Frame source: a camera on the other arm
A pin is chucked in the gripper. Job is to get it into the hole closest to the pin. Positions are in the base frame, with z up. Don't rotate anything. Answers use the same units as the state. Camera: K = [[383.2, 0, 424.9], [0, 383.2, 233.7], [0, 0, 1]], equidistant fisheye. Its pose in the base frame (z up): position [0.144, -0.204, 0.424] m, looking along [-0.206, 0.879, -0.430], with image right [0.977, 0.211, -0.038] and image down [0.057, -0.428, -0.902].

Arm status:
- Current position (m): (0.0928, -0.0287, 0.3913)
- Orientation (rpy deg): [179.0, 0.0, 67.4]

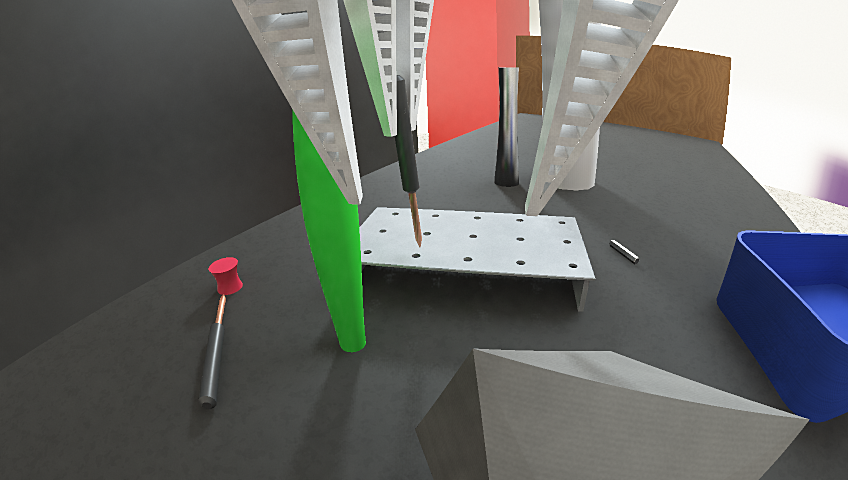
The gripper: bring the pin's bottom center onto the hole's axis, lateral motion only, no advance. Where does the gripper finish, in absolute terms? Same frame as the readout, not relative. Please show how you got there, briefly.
Now at (0.0928, -0.0287, 0.3913)
Move by (-0.0023, -0.0009, 0.0000)
x: 0.0928 - 0.0023 = 0.0905
y: -0.0287 - 0.0009 = -0.0296
z: 0.3913 + 0.0000 = 0.3913
Answer: (0.0905, -0.0296, 0.3913)
